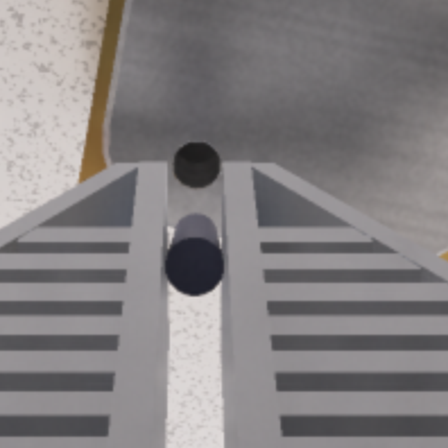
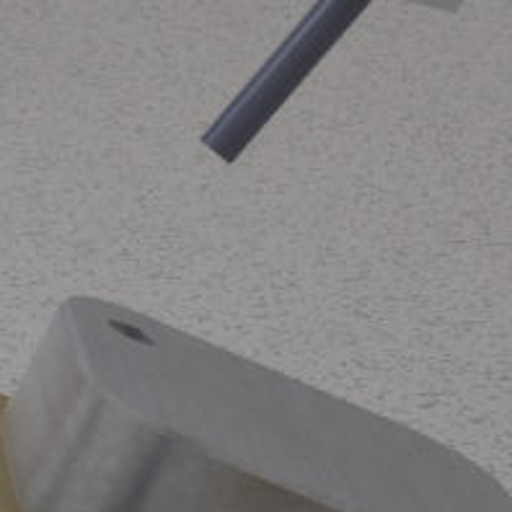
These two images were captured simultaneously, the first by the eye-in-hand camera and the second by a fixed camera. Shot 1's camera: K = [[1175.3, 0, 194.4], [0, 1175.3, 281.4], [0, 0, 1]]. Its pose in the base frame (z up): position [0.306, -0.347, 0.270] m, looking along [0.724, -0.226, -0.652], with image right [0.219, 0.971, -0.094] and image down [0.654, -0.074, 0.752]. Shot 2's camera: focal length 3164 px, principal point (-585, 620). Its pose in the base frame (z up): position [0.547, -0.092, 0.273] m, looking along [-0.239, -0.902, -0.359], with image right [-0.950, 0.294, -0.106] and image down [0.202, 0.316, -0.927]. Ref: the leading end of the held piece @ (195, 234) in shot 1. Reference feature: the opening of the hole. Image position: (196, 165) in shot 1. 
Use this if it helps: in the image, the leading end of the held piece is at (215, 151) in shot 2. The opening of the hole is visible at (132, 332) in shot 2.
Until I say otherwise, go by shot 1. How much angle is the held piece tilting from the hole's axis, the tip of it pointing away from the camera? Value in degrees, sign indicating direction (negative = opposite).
15.0

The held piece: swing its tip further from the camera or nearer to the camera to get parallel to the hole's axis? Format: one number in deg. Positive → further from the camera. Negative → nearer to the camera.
-15.0

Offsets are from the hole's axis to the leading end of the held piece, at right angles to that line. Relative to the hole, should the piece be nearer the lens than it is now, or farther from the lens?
Nearer

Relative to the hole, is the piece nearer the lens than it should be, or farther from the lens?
Farther

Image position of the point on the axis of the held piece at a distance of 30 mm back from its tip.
(194, 265)

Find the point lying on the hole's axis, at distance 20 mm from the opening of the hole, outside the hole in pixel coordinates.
(196, 222)

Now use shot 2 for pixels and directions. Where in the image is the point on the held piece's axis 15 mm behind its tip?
(316, 33)

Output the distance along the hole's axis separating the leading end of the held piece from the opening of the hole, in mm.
20.3 mm

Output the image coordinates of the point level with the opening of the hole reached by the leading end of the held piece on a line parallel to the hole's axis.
(123, 328)

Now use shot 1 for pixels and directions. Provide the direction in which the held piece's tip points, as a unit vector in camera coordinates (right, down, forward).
[0.00, -0.11, 0.99]

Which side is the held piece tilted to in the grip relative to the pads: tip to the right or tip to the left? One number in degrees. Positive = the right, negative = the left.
0.2

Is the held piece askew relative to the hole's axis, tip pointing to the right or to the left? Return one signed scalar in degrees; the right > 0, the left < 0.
0.1

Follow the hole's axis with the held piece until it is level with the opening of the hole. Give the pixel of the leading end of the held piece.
(195, 175)

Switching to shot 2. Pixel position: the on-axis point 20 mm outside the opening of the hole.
(223, 158)

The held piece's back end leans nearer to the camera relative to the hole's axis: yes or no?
No

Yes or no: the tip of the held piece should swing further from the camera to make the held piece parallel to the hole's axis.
Yes
